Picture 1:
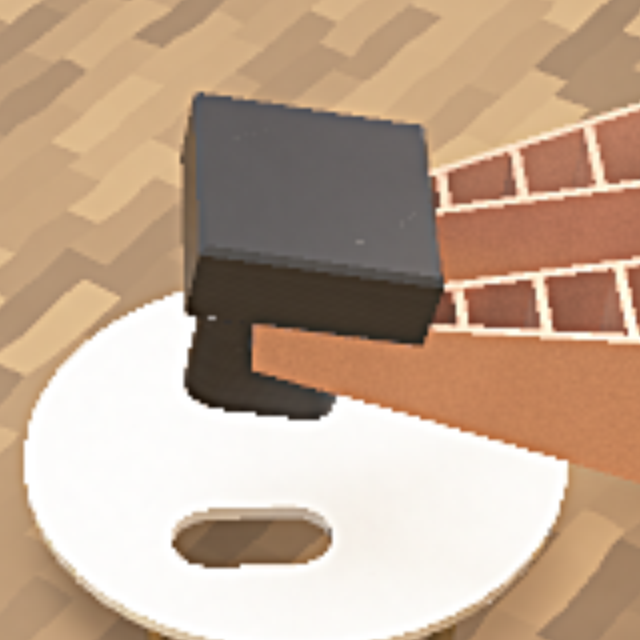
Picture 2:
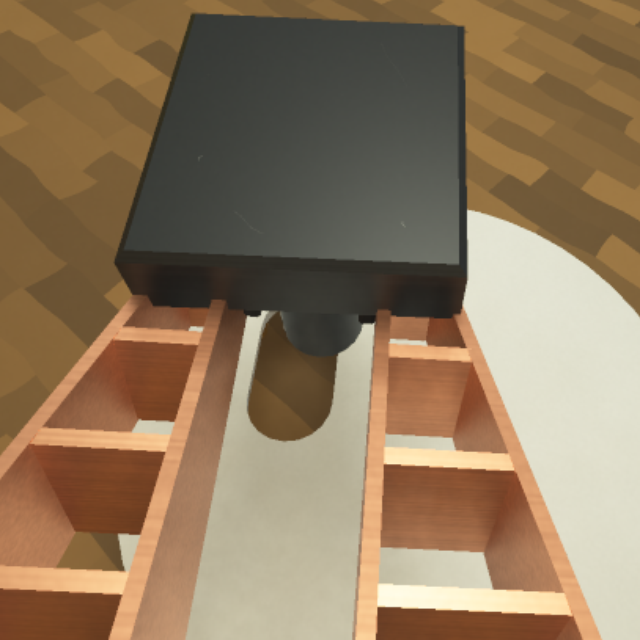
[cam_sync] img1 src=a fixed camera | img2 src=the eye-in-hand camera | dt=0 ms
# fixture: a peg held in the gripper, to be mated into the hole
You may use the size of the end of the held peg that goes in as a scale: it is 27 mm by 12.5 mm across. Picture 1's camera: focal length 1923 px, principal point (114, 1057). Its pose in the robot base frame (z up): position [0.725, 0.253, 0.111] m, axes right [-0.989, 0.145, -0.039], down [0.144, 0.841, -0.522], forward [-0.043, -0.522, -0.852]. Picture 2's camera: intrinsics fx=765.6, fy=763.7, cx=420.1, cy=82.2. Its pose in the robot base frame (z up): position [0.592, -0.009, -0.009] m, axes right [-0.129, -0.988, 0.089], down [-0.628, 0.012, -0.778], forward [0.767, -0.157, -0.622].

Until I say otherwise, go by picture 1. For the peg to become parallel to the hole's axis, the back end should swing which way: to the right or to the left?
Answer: Left

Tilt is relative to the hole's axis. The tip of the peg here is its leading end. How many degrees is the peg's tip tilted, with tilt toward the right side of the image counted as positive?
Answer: -11°

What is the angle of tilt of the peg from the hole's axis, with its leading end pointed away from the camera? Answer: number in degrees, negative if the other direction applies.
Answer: 2

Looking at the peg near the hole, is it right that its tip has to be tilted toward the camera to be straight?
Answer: Yes

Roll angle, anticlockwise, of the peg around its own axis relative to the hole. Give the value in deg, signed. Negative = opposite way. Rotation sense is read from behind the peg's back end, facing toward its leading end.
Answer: 0

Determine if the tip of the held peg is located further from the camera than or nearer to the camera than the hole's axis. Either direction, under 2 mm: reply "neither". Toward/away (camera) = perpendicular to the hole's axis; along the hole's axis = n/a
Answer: Further

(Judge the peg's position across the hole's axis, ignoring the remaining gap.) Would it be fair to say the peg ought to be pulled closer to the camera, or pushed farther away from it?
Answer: pulled
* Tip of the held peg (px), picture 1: (258, 389)
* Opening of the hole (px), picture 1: (251, 536)
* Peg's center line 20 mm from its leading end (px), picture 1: (286, 294)
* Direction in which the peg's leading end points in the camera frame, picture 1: [-0.16, 0.48, 0.86]
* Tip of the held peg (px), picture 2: (328, 274)
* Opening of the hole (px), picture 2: (295, 362)
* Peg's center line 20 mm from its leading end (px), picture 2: (321, 211)
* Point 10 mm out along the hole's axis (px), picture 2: (295, 331)
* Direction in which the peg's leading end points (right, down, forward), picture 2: [-0.04, 0.64, 0.76]
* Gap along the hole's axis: 2.8 cm
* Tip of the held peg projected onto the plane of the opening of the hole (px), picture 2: (326, 368)
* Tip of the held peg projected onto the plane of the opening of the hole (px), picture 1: (255, 514)

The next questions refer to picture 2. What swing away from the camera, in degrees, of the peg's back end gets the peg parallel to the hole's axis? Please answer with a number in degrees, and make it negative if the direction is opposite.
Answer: 11

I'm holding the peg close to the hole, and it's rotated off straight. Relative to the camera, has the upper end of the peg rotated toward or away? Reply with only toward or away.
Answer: toward
